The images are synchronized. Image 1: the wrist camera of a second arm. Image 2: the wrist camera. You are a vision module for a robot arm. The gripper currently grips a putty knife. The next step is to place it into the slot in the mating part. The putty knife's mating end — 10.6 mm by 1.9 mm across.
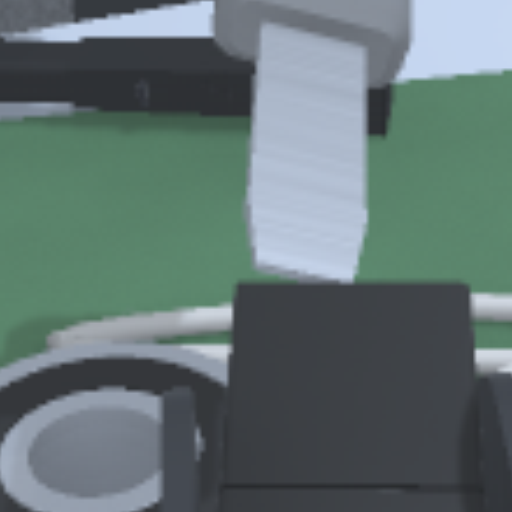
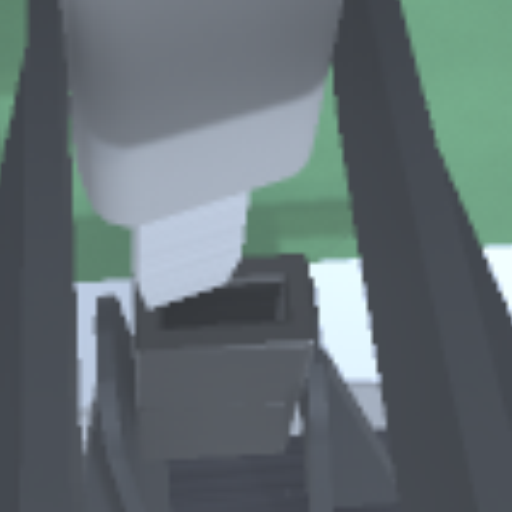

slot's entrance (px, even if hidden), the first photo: [352, 327]
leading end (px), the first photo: [303, 276]
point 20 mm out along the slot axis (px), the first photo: [352, 181]
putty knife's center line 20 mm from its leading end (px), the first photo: [308, 138]
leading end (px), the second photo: [185, 292]
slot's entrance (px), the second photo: [223, 302]
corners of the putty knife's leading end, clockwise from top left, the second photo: [145, 300], [222, 275], [225, 283], [148, 309]
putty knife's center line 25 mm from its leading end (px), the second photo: [190, 205]
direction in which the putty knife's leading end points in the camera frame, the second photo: [0.00, 0.46, 0.89]
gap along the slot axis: 6 mm
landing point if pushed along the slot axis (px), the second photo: [184, 309]
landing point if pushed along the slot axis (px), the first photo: [301, 321]

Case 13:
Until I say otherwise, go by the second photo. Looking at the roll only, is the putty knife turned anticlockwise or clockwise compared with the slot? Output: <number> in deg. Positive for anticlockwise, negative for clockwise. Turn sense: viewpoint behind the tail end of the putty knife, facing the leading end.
16

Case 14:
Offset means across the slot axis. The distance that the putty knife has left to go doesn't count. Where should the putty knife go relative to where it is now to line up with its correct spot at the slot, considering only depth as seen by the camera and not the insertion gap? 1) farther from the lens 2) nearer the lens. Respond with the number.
1

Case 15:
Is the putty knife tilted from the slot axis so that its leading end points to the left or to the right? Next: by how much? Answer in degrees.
0 degrees

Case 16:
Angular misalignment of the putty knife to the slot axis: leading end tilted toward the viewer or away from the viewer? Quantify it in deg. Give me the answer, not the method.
0 degrees
